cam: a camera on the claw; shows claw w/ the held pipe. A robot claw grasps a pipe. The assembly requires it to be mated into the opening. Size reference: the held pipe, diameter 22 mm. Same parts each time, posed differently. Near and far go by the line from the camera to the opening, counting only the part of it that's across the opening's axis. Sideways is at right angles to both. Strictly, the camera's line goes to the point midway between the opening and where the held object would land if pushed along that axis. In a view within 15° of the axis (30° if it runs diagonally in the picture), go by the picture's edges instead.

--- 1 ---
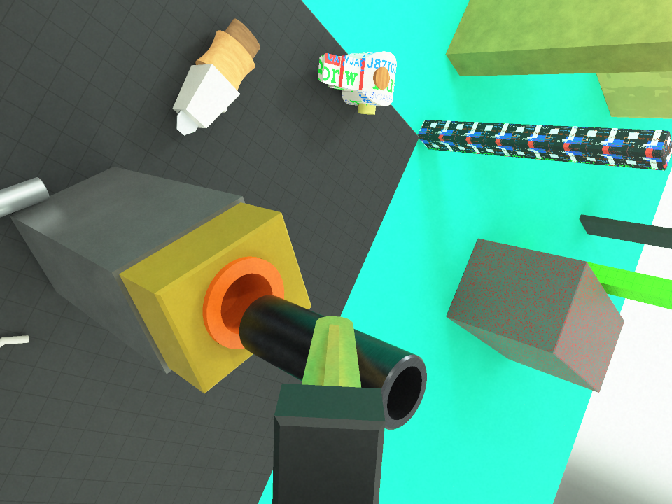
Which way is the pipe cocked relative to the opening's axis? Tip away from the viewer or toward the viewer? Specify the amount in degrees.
0.0°
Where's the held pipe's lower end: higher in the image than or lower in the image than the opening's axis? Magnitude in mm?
Lower, 4.0 mm
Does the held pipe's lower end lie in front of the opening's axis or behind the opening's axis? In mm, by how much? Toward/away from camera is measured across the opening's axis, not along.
Behind, 2.1 mm
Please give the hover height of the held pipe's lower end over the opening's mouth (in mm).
10.7 mm

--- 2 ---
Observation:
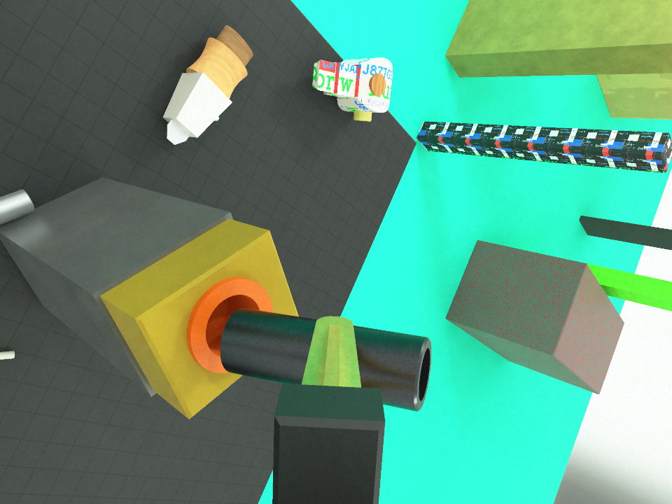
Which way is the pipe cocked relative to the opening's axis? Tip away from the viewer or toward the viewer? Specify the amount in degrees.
Toward, 18.4°
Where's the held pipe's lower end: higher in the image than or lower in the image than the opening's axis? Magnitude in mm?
Lower, 3.5 mm
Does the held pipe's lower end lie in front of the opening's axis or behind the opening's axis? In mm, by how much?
In front, 4.4 mm
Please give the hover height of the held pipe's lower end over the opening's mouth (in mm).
10.5 mm

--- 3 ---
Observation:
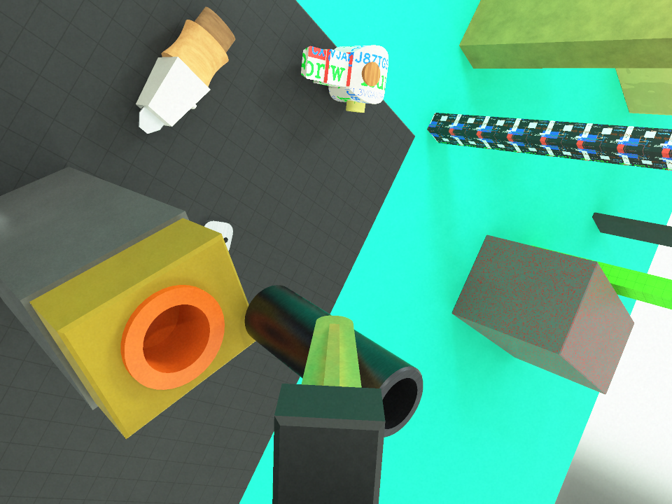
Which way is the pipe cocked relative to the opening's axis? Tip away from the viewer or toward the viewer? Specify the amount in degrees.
Away, 0.1°
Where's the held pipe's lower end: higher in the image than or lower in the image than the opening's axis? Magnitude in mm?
Higher, 23.8 mm
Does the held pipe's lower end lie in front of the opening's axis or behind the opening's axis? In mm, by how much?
Behind, 24.6 mm
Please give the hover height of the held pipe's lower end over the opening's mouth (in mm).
4.7 mm
